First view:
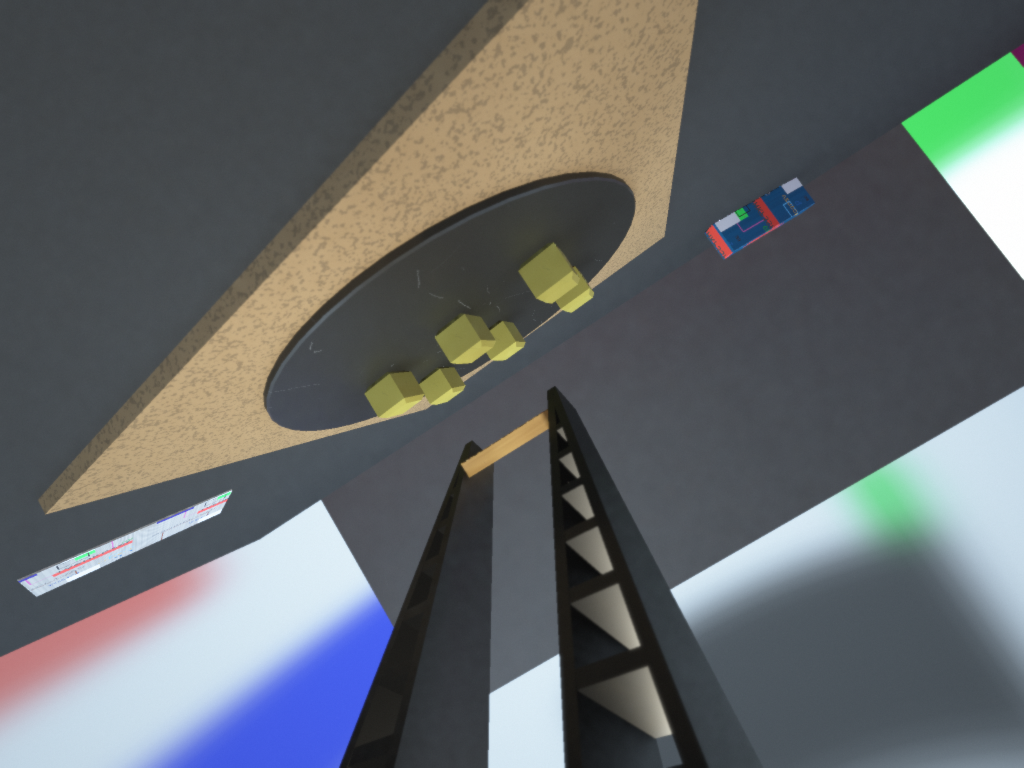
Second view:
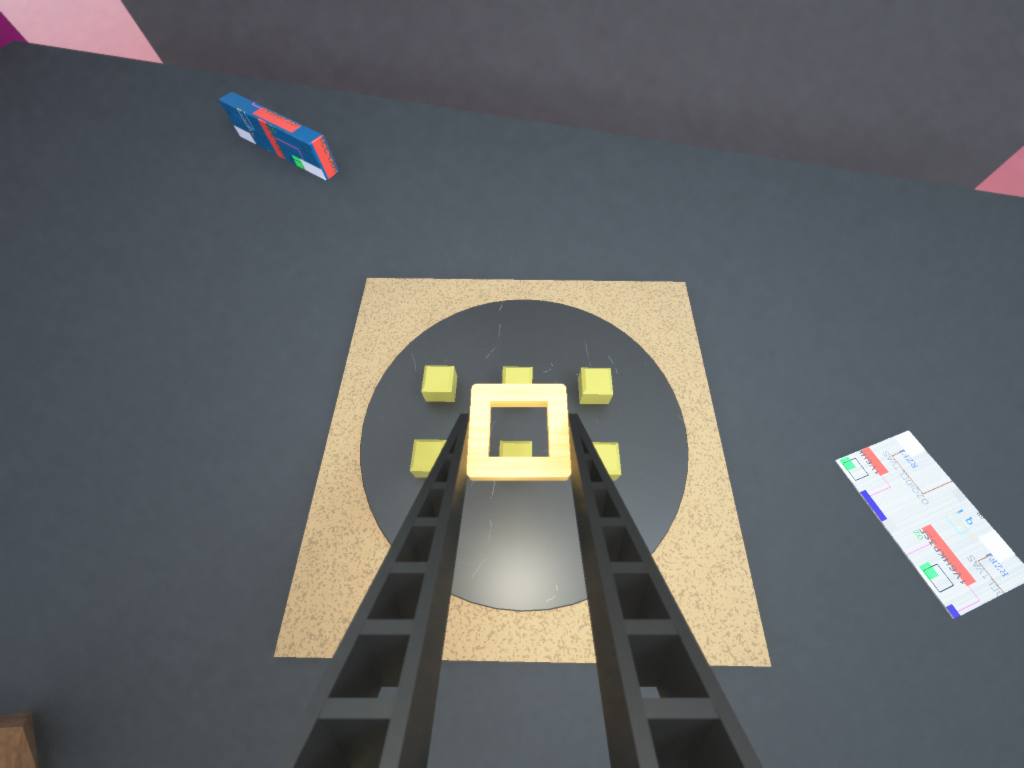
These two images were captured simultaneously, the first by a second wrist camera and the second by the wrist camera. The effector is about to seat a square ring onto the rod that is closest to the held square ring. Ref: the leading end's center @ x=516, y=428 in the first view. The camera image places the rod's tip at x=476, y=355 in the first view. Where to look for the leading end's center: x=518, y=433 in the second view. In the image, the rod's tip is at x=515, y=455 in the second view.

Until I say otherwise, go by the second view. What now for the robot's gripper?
It's lined up and straight, so guide it straight on.
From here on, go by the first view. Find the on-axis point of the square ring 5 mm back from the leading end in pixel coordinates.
x=523, y=438
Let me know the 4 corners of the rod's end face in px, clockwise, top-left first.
x=458, y=364, x=481, y=346, x=493, y=346, x=471, y=362
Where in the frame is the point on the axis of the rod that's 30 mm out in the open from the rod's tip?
x=512, y=412
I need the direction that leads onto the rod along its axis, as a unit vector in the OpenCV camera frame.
[-0.53, -0.84, 0.08]
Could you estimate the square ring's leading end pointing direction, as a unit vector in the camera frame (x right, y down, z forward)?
[-0.53, -0.84, 0.08]
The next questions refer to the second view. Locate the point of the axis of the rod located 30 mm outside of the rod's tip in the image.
x=515, y=435
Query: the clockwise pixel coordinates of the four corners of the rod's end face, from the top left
x=503, y=443, x=528, y=443, x=528, y=468, x=502, y=467
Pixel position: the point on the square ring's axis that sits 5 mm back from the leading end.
x=518, y=429
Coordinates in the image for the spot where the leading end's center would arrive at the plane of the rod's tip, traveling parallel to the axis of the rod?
x=518, y=458
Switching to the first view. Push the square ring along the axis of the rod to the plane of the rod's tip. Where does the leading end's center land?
x=472, y=357
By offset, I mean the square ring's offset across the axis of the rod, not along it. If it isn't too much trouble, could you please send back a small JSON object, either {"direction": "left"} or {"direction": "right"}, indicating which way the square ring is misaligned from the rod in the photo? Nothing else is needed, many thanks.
{"direction": "left"}
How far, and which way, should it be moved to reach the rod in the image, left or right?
2 mm right
